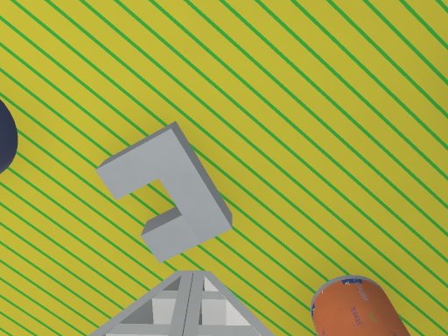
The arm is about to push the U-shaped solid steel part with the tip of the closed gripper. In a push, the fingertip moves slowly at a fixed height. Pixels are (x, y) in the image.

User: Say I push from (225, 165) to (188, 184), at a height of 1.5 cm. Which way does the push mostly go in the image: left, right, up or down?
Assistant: left

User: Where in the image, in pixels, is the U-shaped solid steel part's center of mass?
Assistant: (171, 191)

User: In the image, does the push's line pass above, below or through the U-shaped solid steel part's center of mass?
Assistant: Through it

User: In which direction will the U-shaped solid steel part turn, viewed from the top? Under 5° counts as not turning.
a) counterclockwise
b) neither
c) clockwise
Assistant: b
